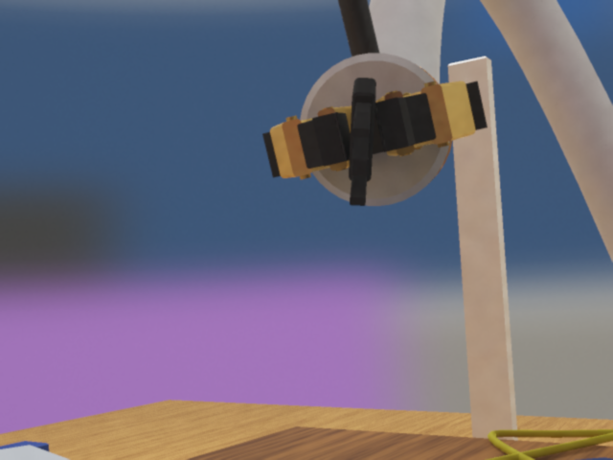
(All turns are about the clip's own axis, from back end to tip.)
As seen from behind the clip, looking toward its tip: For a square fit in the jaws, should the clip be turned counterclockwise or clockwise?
clockwise
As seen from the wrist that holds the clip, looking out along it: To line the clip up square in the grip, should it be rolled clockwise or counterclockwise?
clockwise
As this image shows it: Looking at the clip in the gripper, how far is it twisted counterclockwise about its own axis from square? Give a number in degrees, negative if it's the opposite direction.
-17
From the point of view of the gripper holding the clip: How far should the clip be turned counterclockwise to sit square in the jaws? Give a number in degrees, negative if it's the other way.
-17
